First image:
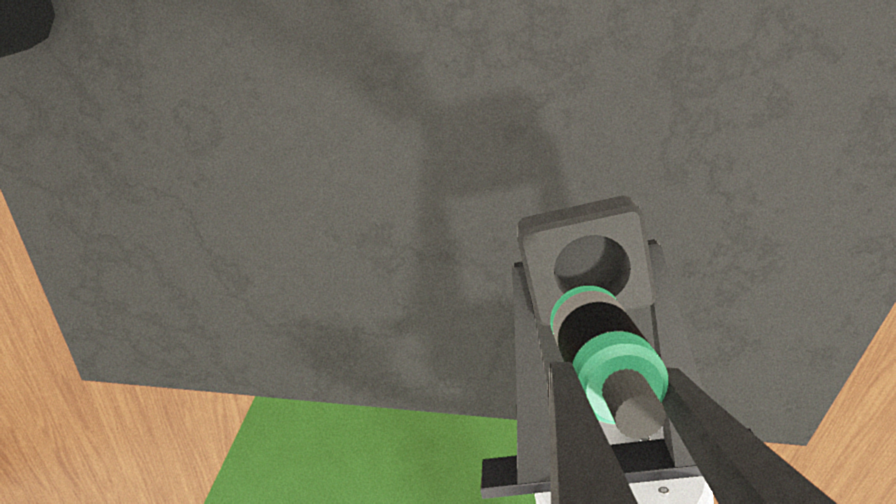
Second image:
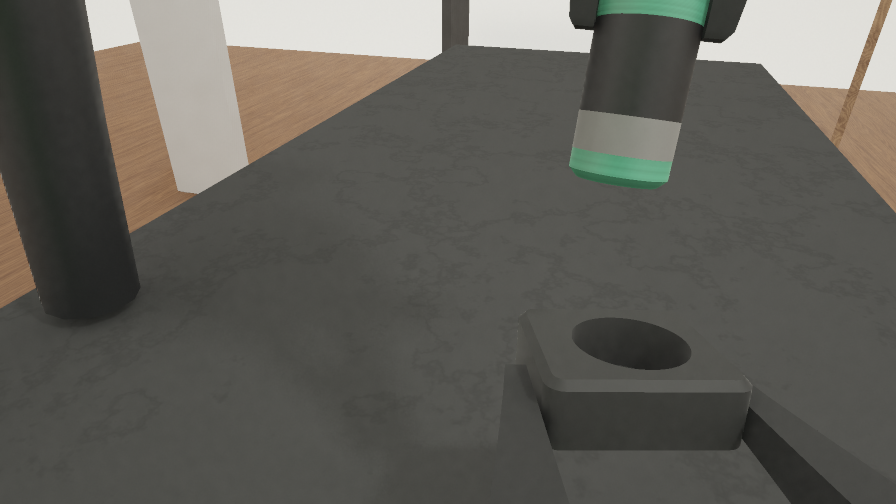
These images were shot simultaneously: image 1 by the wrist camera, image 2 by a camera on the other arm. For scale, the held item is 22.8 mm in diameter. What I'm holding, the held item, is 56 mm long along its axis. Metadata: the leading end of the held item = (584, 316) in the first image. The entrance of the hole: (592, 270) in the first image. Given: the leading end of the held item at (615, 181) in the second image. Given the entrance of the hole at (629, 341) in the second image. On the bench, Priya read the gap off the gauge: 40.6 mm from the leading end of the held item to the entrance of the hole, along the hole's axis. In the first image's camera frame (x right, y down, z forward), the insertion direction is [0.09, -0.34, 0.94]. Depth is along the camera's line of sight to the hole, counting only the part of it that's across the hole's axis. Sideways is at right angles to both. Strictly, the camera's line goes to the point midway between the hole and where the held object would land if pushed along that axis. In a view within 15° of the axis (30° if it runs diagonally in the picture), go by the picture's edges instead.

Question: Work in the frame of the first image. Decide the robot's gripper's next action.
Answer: Tilt the held item's rear end 5.9° left, pivoting on its leading end. Shift the held item 7 mm right and 3 mm away from the camera. Then push it straight in.

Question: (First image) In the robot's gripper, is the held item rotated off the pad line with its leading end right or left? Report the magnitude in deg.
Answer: 0.0°
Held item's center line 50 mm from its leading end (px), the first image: (632, 402)
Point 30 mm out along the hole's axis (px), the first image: (604, 303)
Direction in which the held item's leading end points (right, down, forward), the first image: [0.00, -0.29, 0.96]
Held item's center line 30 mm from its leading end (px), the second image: (643, 48)
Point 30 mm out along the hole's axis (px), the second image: (645, 227)
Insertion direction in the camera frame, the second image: [-0.03, 0.96, 0.29]
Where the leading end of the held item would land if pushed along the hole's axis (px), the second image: (597, 337)
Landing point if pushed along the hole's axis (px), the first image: (571, 269)
